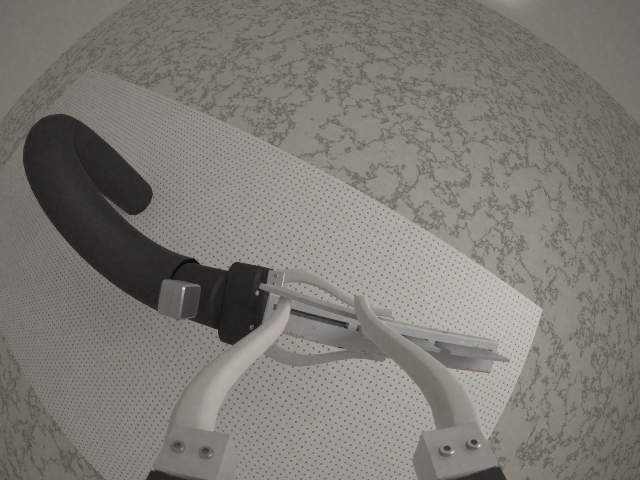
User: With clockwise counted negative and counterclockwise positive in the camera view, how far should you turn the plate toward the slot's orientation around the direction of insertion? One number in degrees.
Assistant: +3°
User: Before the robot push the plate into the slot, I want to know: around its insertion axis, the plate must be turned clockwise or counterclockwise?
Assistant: Counterclockwise
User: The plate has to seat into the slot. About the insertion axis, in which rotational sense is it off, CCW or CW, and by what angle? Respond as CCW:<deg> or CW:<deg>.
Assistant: CW:3
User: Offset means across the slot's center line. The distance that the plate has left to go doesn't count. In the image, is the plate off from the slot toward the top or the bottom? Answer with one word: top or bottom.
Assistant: top
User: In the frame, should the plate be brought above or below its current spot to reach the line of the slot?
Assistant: Below
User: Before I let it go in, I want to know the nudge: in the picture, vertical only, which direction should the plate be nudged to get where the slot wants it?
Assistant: Down
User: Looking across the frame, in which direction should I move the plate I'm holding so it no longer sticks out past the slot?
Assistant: To the left.
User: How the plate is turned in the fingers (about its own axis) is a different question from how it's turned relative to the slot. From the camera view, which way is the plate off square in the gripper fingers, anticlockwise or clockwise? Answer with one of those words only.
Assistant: clockwise
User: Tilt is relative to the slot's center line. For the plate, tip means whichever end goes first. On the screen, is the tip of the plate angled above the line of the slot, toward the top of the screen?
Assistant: No
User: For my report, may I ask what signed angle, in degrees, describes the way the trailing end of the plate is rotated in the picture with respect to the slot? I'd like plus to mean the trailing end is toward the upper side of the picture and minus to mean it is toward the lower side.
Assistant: +3°
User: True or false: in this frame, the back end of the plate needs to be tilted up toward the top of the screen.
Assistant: False
